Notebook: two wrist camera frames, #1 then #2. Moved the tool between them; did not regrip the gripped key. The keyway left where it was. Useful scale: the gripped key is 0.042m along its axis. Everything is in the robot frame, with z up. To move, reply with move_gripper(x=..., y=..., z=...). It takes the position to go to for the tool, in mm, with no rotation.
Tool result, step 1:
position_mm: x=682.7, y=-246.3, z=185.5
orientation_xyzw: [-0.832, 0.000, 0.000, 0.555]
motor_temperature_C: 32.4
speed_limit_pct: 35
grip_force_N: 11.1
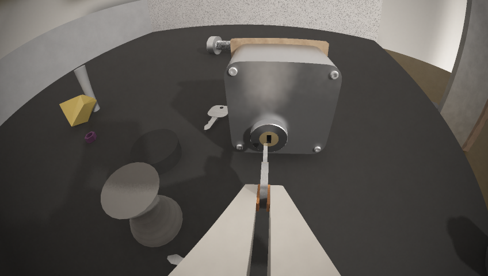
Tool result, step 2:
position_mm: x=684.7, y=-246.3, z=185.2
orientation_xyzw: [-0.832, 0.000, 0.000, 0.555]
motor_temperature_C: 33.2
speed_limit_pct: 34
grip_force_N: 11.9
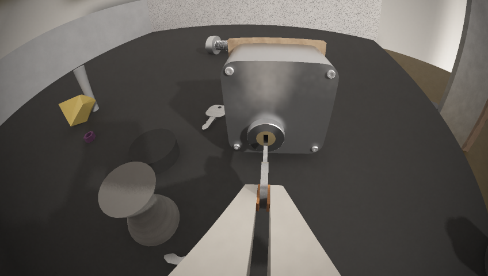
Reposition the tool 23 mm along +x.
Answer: move_gripper(x=707.7, y=-246.3, z=185.2)
